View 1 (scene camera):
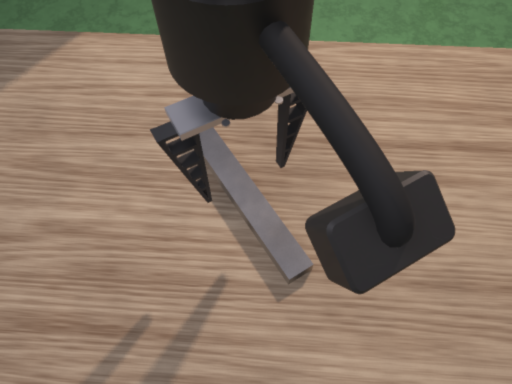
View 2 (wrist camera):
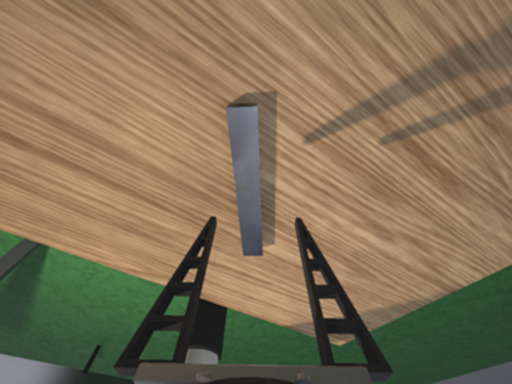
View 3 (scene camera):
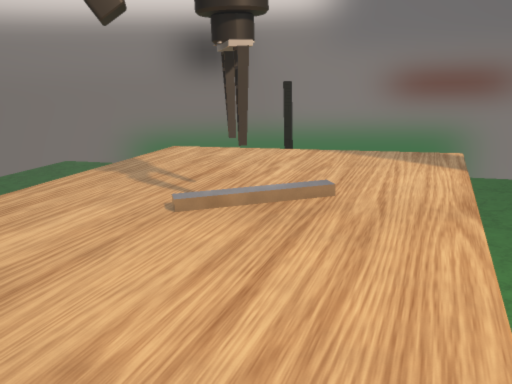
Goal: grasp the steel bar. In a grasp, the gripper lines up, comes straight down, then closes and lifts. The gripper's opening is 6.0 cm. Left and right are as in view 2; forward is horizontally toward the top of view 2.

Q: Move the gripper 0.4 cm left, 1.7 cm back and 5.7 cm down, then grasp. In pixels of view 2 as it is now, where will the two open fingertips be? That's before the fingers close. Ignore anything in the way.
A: (223, 195) and (282, 196)

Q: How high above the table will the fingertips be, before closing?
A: 0.7 cm

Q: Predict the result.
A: It's held firmly, and lifts cleanly.

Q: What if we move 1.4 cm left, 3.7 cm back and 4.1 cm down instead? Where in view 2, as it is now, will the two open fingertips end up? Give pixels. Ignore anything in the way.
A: (212, 220) and (271, 222)

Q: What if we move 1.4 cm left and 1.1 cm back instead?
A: (200, 230) and (276, 231)

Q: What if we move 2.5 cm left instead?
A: (184, 219) and (262, 221)

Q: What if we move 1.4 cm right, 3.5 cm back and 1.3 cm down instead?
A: (238, 240) and (305, 241)

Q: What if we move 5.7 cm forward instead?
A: (206, 149) and (304, 151)

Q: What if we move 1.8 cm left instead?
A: (193, 219) and (271, 221)

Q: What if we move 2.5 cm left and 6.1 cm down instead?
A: (201, 179) and (261, 180)
